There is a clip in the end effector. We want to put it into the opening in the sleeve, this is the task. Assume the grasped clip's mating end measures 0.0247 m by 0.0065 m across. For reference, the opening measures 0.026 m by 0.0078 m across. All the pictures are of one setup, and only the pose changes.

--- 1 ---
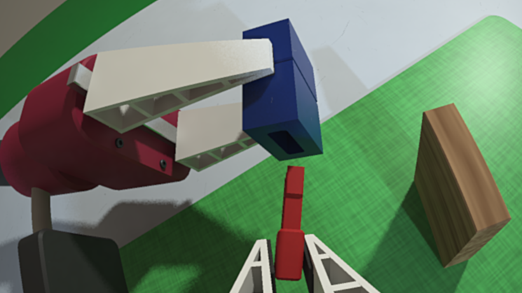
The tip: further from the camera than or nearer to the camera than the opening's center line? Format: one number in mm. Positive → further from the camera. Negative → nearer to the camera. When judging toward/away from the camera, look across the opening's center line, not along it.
+6.7
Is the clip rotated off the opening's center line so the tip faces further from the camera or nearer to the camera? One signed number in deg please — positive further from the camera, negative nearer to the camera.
-2
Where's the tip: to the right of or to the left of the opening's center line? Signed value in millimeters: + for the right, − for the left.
+1.8
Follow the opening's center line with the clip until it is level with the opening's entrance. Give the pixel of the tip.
[292, 149]
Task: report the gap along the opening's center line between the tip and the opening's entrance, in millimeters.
10.6 mm

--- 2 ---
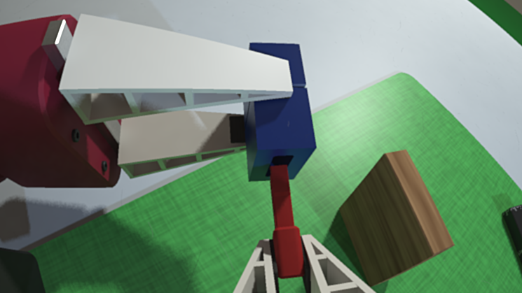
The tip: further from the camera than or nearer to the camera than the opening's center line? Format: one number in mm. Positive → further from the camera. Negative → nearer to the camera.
+5.0
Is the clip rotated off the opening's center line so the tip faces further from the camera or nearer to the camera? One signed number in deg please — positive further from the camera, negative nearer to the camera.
+1
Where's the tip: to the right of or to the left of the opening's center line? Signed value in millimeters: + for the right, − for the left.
-0.5
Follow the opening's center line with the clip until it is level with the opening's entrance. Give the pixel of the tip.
[277, 170]
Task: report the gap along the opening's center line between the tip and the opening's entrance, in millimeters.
1.5 mm

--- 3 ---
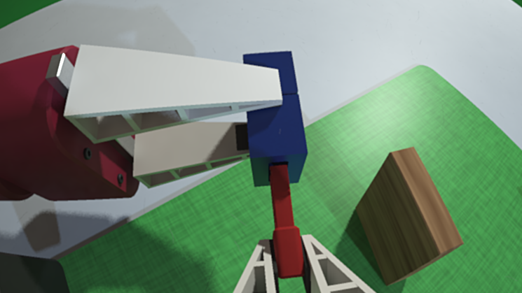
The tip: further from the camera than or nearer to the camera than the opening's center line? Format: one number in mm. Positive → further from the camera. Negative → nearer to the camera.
0.0
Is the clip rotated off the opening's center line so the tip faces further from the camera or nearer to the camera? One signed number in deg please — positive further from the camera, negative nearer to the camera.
0
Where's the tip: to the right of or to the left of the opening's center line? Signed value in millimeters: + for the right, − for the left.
0.0
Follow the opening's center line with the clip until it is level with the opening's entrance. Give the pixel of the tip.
[277, 172]
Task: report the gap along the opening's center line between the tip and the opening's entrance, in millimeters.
0.8 mm

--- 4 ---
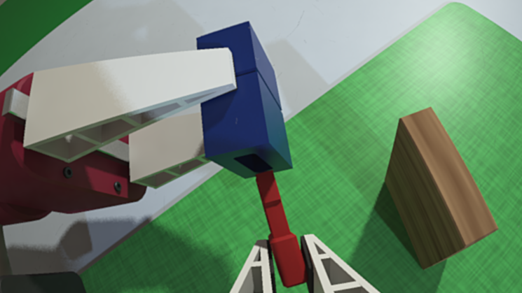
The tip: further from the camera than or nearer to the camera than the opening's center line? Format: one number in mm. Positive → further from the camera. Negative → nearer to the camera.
+11.3
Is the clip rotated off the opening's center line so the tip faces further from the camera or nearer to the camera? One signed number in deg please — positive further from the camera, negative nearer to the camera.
-8
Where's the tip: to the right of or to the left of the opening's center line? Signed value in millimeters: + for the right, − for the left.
+2.4
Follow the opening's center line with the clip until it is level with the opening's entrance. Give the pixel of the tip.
[262, 170]
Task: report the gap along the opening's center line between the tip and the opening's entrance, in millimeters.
1.9 mm

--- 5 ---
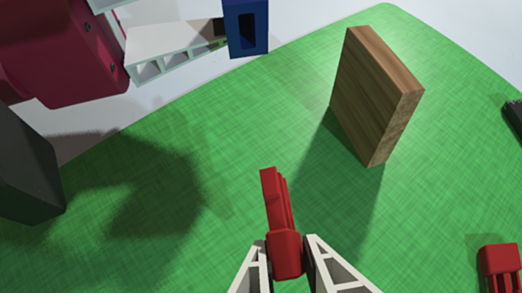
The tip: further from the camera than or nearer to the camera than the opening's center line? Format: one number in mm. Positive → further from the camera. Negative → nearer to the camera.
+8.5
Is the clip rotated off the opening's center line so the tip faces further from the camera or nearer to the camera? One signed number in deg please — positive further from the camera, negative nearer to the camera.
-2
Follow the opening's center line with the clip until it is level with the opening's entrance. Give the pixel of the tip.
[248, 43]
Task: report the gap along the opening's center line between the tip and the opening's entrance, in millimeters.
69.6 mm

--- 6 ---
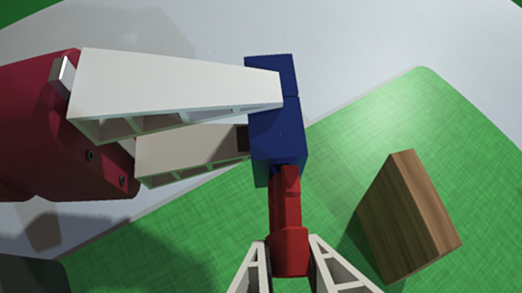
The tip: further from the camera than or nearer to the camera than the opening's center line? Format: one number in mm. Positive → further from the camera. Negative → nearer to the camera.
-1.2
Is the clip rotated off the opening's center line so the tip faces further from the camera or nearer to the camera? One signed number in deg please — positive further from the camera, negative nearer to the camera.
0
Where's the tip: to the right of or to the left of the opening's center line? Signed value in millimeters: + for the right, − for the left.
+1.6
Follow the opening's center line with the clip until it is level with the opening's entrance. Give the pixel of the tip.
[282, 172]
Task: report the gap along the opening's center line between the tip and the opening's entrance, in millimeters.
0.6 mm

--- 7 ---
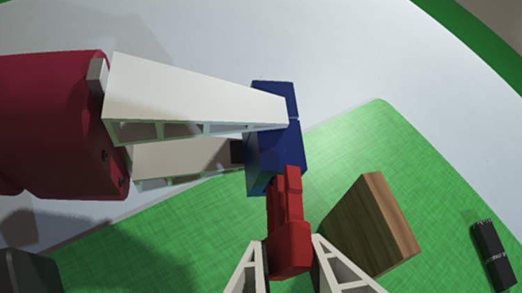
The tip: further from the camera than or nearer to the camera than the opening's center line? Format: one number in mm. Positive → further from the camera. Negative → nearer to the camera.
-17.0
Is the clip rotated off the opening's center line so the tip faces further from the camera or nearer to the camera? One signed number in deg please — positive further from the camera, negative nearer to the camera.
+8
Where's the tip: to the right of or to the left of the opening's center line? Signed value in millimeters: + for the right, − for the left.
+3.9
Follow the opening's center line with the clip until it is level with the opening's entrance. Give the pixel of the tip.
[281, 172]
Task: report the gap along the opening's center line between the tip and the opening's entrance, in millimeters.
2.5 mm
